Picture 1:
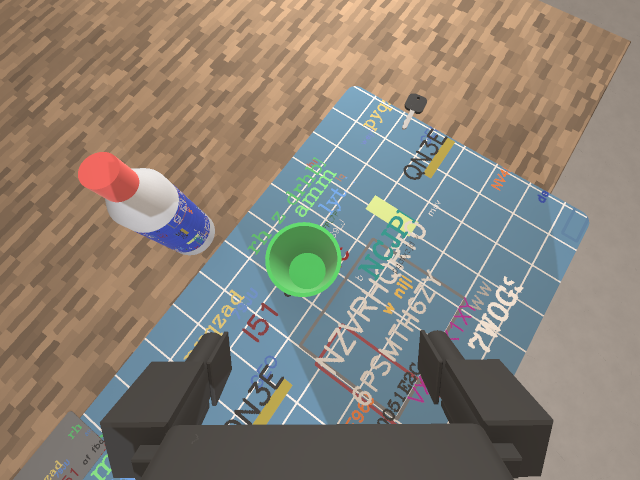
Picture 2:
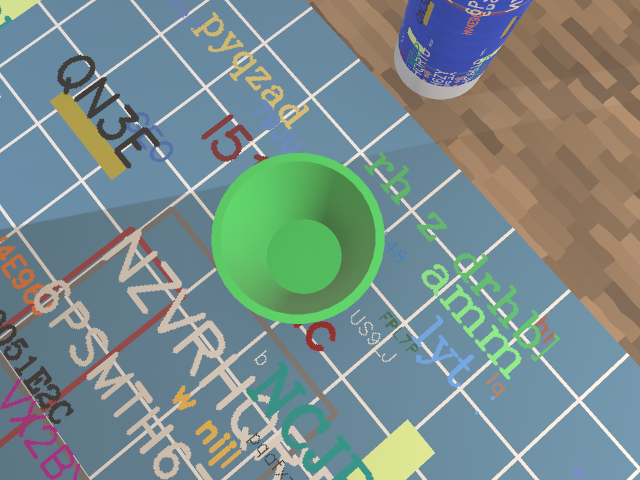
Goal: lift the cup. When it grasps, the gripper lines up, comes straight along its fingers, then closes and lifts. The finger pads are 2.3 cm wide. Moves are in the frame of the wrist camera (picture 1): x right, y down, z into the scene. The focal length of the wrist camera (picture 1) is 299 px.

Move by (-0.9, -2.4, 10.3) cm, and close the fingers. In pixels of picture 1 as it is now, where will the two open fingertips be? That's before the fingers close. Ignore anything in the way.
(256, 278) and (368, 277)

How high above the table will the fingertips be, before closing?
7.1 cm

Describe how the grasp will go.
It slips out of the fingers as they lift.

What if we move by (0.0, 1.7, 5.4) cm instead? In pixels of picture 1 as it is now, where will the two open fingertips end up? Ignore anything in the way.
(253, 346) and (392, 344)

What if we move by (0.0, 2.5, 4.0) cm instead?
(248, 365) and (398, 364)

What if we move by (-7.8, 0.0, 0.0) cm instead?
(79, 350) and (266, 348)

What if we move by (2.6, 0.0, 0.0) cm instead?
(281, 349) and (469, 348)

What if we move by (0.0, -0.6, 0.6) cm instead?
(233, 334) and (414, 333)

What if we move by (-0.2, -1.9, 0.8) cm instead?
(230, 309) and (409, 308)

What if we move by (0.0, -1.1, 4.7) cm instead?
(251, 308) and (395, 307)
